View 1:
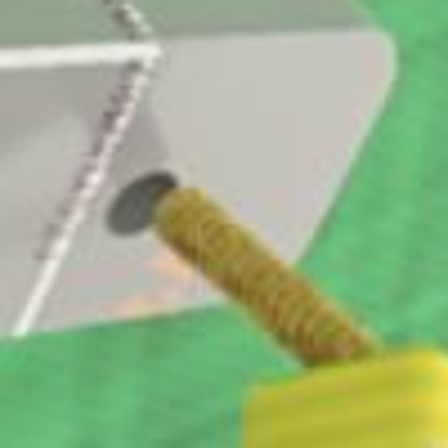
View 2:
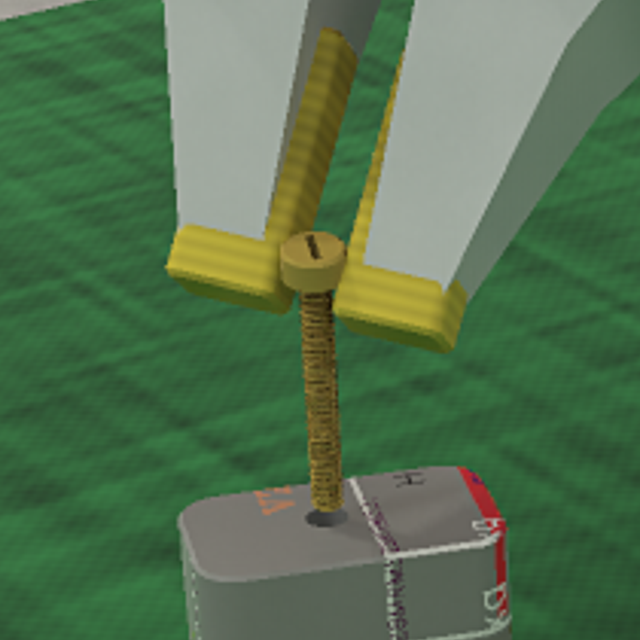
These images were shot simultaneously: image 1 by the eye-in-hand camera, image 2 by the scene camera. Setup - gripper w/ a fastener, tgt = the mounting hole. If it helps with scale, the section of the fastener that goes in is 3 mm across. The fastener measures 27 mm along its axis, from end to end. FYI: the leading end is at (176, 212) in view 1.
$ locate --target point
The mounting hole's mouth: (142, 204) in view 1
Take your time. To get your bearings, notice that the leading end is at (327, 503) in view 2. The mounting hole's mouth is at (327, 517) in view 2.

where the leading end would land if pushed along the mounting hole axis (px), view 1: (154, 182)

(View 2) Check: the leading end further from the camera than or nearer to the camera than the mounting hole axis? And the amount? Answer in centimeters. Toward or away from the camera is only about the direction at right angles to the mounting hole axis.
0.1 cm nearer

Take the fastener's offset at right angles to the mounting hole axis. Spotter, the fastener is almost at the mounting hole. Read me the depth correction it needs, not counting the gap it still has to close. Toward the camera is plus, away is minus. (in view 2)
-1 mm

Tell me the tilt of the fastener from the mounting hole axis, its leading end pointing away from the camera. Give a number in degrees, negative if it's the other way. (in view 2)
+10.8
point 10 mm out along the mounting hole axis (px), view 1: (256, 356)
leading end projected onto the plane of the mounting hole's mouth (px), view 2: (329, 523)
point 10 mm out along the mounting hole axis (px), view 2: (319, 417)

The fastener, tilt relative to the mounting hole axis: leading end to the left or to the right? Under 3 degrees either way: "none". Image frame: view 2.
none
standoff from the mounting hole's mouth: 0.2 cm
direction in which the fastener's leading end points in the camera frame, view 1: [-0.67, -0.37, 0.64]
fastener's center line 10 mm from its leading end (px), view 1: (313, 330)
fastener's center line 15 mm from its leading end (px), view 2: (320, 366)
